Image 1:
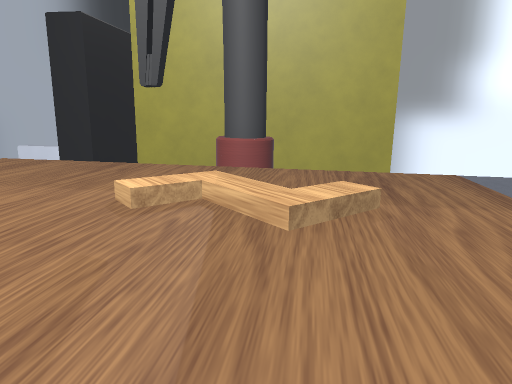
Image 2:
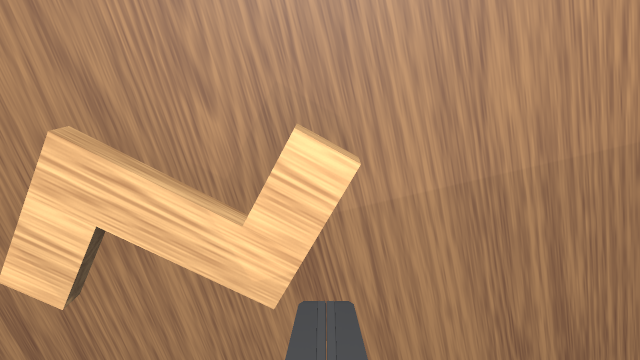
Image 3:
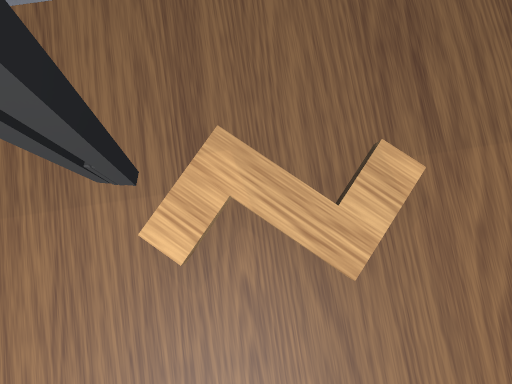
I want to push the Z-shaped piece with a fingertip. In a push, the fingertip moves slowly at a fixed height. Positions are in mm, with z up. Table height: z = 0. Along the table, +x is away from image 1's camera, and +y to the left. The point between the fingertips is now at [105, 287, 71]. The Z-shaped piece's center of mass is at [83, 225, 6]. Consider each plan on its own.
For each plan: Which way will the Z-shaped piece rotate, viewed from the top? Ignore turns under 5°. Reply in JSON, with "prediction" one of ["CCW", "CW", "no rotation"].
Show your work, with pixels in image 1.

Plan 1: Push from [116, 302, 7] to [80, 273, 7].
Center of mass: [244, 193]
Path: [138, 181] to [165, 192]
Looking along the push, its line passes 40 mm right of the center of mass.
Pushing on the right turns it counterclockwise.
Answer: {"prediction": "CCW"}

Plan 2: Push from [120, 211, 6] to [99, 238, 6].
Center of mass: [244, 193]
Path: [264, 183] to [225, 189]
Looking along the push, its line passes 20 mm right of the center of mass.
Pushing on the right turns it counterclockwise.
Answer: {"prediction": "CCW"}

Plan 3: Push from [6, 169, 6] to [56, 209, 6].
Center of mass: [244, 193]
Path: [372, 235] to [271, 204]
Looking along the push, its line passes 4 mm left of the center of mass.
That leaves almost no lever to turn it.
Answer: {"prediction": "no rotation"}

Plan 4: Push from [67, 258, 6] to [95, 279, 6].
Center of mass: [244, 193]
Path: [186, 199] to [162, 189]
Looking along the push, its line passes 36 mm left of the center of mass.
Pushing on the left turns it clockwise.
Answer: {"prediction": "CW"}

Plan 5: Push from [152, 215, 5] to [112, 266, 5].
Center of mass: [244, 193]
Path: [258, 176] to [186, 185]
Looking along the push, its line passes 48 mm right of the center of mass.
Pushing on the right turns it counterclockwise.
Answer: {"prediction": "CCW"}

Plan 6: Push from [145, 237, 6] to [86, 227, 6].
Center of mass: [244, 193]
Path: [231, 176] to [241, 192]
Looking along the push, its line passes 1 mm right of the center of mass.
The fingertip meets that side 61° from head-on, so it slides along it, and the force ends up right of the center of mass.
That turns it counterclockwise.
Answer: {"prediction": "CCW"}
